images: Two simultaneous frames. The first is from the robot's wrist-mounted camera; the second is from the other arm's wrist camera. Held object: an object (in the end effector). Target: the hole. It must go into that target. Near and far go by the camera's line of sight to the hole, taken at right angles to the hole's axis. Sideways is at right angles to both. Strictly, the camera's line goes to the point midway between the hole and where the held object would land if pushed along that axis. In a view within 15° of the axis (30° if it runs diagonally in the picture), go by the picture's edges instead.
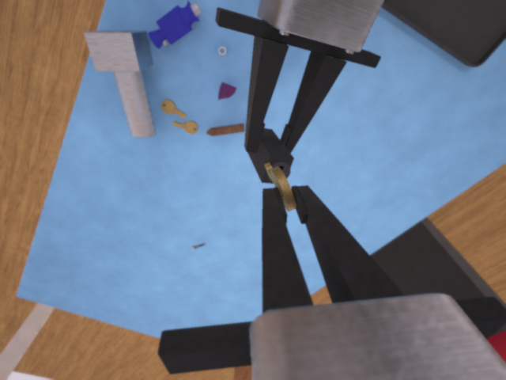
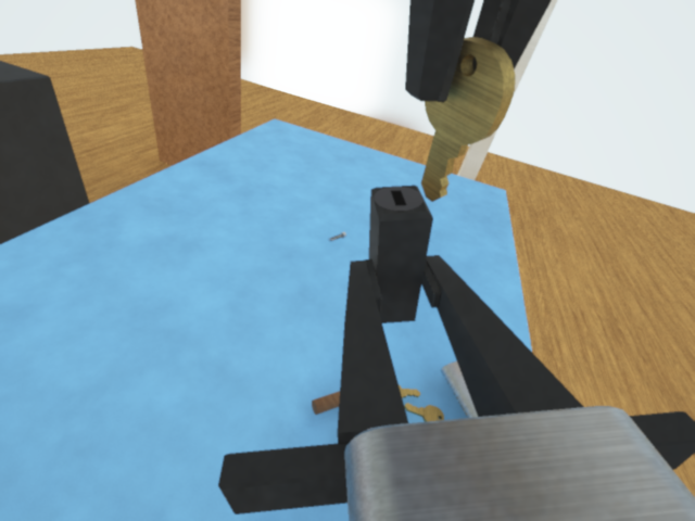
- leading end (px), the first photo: x=267, y=166
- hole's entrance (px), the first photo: x=278, y=172
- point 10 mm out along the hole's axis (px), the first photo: x=284, y=181
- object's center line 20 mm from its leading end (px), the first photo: x=277, y=181
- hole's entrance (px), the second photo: x=398, y=197
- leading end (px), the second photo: x=432, y=198
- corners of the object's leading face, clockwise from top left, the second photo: x=425, y=197, x=432, y=194, x=438, y=198, x=432, y=202
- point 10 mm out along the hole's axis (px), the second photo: x=401, y=166
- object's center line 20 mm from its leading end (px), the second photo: x=453, y=132
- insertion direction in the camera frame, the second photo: [0.02, 0.75, 0.66]
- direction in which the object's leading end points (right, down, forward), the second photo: [-0.06, 0.64, 0.76]
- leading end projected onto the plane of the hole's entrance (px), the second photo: x=431, y=203
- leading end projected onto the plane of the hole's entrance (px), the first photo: x=266, y=165

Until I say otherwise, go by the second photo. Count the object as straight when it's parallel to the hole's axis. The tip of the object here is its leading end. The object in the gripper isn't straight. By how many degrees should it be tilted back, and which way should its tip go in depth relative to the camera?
7°, tip toward the camera

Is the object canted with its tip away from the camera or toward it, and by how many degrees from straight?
Tip away from the camera, 7°

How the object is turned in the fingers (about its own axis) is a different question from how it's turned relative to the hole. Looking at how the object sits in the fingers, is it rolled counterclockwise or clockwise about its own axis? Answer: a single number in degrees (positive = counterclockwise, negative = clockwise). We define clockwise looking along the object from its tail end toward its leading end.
+18

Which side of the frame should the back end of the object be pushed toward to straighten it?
Left

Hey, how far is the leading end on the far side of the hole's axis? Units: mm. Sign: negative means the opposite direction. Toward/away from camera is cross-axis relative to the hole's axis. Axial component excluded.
-1.2

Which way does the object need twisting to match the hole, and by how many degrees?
Clockwise, 32°
